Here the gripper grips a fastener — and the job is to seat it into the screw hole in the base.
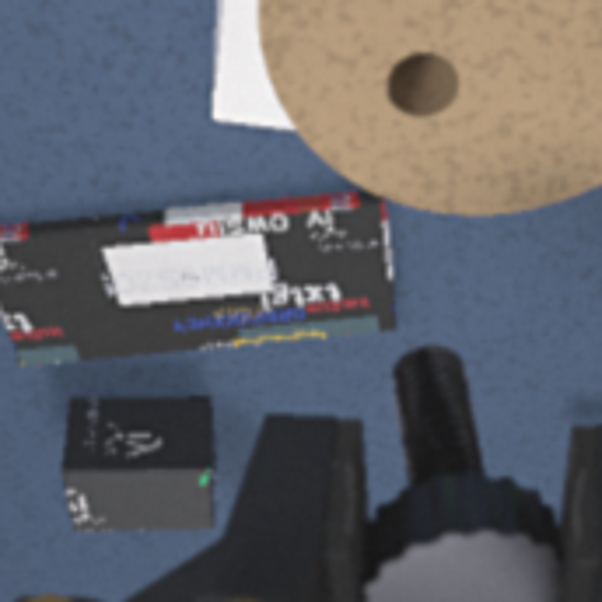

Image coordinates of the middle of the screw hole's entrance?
(422, 85)
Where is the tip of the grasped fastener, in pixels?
(428, 370)
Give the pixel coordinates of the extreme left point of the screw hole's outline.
(386, 90)
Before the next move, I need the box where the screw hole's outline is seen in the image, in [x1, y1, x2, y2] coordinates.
[386, 52, 459, 117]
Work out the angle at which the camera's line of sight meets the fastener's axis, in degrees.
44
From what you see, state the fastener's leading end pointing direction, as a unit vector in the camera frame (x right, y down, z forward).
[-0.12, -0.76, 0.64]
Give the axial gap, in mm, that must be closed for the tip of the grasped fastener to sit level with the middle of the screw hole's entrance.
42.6 mm
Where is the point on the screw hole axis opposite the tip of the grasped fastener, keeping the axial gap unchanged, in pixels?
(456, 328)
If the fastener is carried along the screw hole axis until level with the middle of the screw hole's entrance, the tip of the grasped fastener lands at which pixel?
(399, 127)
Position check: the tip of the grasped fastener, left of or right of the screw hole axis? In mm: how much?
3.5 mm left
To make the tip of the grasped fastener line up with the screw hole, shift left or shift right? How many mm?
3.5 mm right
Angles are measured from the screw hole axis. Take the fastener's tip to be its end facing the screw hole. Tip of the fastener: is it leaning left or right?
Left.
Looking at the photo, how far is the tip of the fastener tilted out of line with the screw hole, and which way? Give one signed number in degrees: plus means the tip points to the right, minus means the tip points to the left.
-2°
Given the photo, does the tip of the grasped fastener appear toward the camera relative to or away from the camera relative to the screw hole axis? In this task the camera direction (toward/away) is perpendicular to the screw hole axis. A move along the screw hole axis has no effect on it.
away
